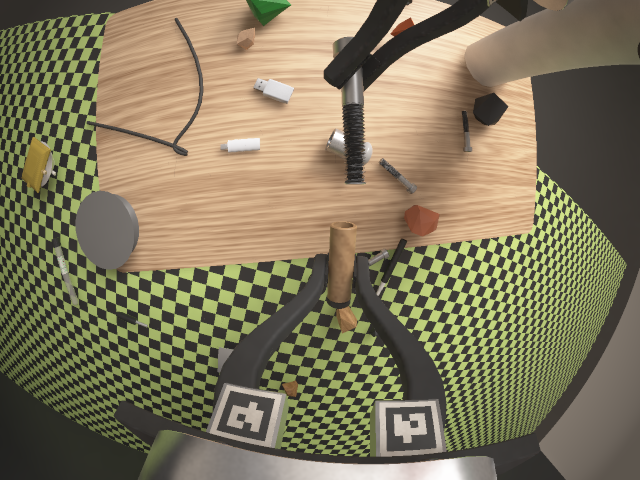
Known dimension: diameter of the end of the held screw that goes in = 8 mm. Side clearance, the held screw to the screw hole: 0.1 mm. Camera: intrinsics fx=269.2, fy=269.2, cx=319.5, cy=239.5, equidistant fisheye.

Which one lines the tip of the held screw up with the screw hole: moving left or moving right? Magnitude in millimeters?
left, 3.4 mm

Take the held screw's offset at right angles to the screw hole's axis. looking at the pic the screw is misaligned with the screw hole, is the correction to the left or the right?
to the left

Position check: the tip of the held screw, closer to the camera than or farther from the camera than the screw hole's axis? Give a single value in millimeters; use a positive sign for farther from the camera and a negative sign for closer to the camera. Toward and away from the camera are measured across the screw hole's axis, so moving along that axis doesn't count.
-10.9

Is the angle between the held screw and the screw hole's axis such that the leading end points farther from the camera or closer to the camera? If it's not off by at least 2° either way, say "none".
closer

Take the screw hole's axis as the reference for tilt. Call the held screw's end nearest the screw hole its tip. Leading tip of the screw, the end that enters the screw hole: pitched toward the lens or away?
Toward the lens
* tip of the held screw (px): [355, 183]
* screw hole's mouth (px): [343, 224]
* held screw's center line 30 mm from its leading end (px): [352, 99]
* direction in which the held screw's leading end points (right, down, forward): [0.03, 0.97, 0.25]
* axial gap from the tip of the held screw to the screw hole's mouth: 18.5 mm
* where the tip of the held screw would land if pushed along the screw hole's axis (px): [352, 234]
